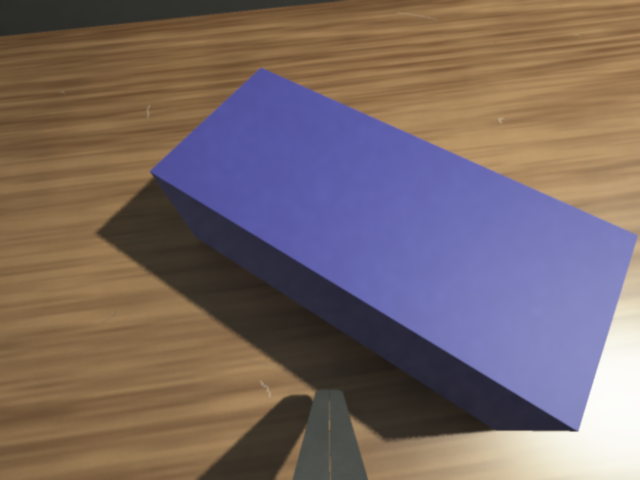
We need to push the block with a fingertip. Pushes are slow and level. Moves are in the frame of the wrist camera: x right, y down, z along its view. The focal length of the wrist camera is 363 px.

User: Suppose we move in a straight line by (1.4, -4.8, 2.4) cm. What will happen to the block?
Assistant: It slides along with almost no turn.
